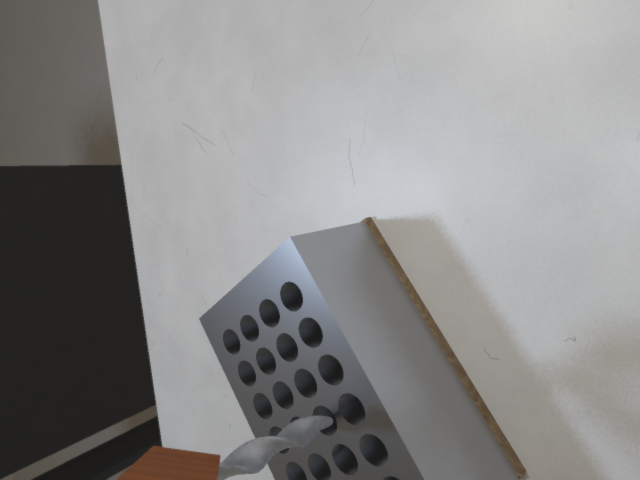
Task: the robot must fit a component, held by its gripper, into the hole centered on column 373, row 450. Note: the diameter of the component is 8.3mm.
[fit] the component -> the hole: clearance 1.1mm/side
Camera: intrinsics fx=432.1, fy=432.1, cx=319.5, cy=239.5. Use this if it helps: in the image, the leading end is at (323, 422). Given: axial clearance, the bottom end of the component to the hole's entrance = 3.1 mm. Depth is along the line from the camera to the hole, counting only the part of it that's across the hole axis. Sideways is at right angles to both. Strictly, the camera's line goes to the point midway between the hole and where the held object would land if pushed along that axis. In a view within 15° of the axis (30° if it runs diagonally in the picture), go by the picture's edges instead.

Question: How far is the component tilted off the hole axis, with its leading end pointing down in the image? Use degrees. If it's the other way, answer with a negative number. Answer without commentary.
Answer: 6
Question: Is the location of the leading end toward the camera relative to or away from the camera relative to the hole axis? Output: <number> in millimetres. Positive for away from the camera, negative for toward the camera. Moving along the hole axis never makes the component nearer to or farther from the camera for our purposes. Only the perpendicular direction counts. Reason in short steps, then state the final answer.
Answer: Leading end at (323, 422), hole at (373, 450)
Gap along the axis ≈ 3.1 mm
Pushed straight in, it lands at (329, 417)
Its miss has a component of 16.7 px away from the camera
Scale that way ≈ 2.16 px/mm
Offset = 16.7 / 2.16 = 7.7 mm
Answer: 7.7
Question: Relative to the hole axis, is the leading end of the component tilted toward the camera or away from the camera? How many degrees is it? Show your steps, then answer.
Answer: If it were straight, the component would be seen about 49° from end-on
It's seen about 40° from end-on
Its back end leans 49 - 40 = 9° toward the camera, so its leading end points away from the camera
Answer: Away, 9 deg
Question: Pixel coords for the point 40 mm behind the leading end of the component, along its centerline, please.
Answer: (231, 467)
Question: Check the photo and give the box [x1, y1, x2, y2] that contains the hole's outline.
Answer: [359, 433, 388, 466]
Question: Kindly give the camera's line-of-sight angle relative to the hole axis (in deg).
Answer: 46 deg
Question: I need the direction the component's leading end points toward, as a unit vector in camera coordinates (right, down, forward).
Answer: [0.60, 0.05, 0.80]
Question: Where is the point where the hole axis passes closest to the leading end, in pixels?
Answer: (368, 455)
